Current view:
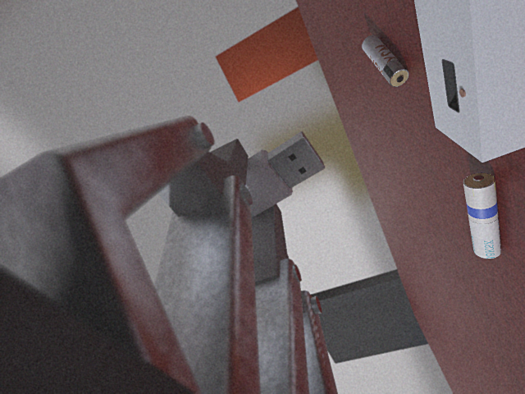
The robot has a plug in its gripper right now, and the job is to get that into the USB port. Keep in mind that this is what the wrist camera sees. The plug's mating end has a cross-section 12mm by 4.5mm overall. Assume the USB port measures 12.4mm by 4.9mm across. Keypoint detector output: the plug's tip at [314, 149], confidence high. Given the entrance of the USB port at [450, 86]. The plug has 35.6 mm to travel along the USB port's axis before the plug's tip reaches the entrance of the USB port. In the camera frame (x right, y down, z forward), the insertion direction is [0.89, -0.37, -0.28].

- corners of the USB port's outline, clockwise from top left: [442, 59], [453, 63], [459, 112], [448, 106]
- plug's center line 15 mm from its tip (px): [270, 176]
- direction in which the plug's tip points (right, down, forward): [0.80, -0.48, -0.36]
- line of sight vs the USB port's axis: 68.3°
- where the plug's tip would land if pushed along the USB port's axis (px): [450, 89]

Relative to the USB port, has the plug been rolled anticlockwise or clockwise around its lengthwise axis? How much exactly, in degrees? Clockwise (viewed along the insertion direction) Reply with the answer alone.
0.0°

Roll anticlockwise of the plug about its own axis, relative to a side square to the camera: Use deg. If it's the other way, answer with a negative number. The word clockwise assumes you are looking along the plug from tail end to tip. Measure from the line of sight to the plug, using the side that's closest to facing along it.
-27.0

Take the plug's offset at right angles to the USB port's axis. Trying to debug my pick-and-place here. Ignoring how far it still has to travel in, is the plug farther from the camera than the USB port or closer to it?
Farther

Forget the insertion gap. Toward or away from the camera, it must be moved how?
Toward the camera

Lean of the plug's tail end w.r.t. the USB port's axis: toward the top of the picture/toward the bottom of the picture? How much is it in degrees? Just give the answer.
8.1° down

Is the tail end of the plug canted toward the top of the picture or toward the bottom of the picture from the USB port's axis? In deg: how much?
8.1° down

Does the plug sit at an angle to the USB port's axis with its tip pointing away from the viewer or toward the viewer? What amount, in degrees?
4.6° toward

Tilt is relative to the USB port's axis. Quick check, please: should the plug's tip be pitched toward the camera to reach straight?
No
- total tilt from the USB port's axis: 9.3°
